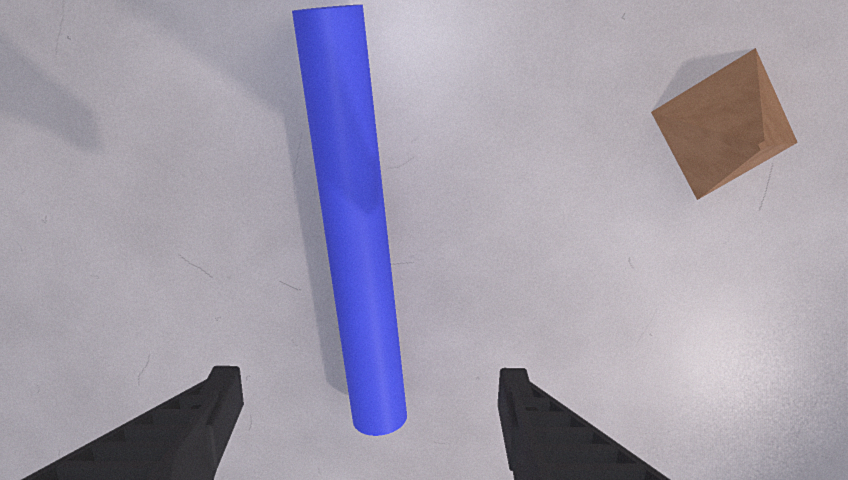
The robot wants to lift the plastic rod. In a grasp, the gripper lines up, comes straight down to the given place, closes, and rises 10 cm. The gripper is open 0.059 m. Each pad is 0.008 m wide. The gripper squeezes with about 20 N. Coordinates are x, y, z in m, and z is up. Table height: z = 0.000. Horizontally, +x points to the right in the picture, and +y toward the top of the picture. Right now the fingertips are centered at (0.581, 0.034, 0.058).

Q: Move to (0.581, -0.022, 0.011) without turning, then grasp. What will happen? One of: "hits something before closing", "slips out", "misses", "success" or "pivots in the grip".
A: misses

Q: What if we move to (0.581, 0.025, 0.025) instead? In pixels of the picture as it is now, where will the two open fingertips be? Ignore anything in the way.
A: (276, 345) and (483, 346)

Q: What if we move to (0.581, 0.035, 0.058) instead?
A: (242, 383) and (498, 384)

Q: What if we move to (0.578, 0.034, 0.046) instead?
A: (242, 357) and (480, 359)

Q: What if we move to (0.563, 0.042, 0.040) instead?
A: (184, 318) and (419, 320)
